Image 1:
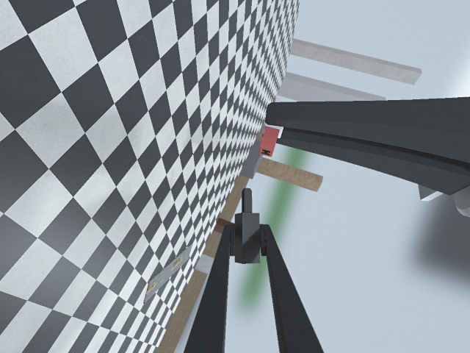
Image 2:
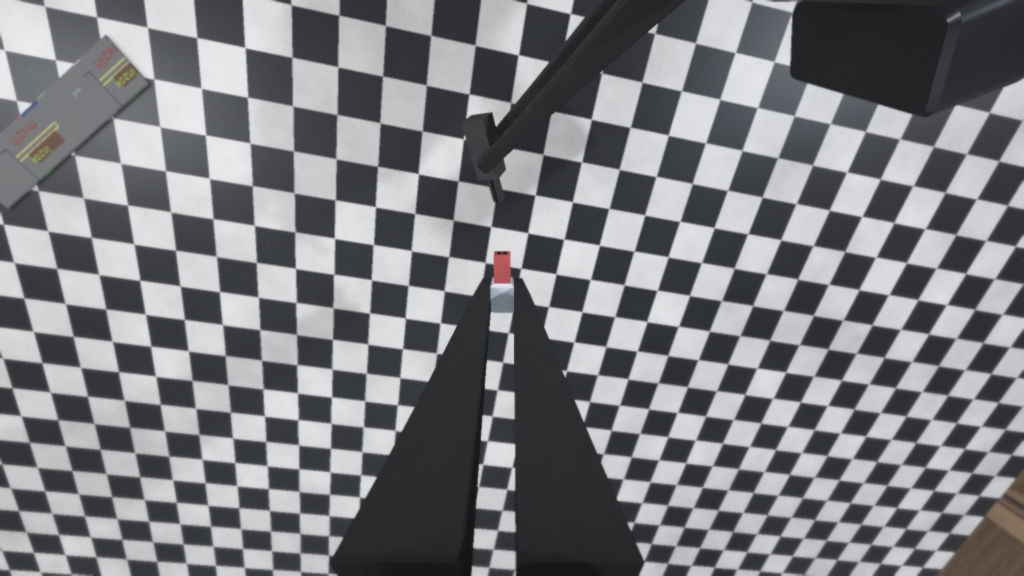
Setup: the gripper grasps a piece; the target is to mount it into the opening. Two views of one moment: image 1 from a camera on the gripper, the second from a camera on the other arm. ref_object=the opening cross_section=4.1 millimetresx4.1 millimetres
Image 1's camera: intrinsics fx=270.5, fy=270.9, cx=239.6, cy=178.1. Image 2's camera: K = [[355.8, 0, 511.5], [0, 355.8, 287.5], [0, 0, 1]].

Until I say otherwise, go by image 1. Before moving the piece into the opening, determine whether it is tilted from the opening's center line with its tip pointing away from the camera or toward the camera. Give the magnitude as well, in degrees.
Toward, 12 deg

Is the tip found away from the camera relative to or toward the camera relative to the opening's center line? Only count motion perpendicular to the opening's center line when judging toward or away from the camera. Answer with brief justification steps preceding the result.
Image 1: tip at [246, 188], opening at [265, 152]
Image 2: tip at [499, 201], opening at [502, 252]
Let g be the gap along the axis, d the offset away from image 1's camera, and s the offset to the right in image 1
s ≈ -3.8 mm
In image 1 it looks 18.1 mm out along the axis: 0.86 g + 0.52 d + 0.01 s = 18.1
In image 2 it looks -0.8 mm across the axis (right is positive): -1.0 d - 0.07 s = -0.8
Solving: g = 20.4 mm, d = 1.1 mm
So: Away

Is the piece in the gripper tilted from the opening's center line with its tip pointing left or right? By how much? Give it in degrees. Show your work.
Tip at [246, 188]
30 mm back along its center line: [247, 256]
If it were straight, that would be at [226, 252]
The difference has a component of 20.7 px right
At about 2.37 px/mm, that's 20.7 / 2.37 = 8.7 mm
Its rear end leans asin(8.7 / 30) = 17° that way, so its tip points left
So: Left, 17 deg

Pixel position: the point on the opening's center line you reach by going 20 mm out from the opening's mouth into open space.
[255, 188]

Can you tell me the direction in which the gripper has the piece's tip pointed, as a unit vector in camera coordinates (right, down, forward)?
[0.00, -0.98, 0.21]

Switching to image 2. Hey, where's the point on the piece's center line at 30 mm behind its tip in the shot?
[478, 125]

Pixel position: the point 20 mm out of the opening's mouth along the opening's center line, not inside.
[501, 204]

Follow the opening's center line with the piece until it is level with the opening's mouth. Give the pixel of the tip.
[500, 250]

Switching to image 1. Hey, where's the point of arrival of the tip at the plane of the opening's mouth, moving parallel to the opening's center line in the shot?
[258, 151]
